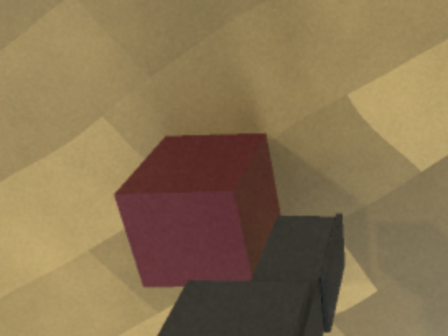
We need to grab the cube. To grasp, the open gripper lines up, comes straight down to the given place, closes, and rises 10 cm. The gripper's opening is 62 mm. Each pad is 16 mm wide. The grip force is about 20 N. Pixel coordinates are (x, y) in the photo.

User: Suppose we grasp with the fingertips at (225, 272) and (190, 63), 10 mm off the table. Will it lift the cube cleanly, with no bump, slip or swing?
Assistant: Yes.
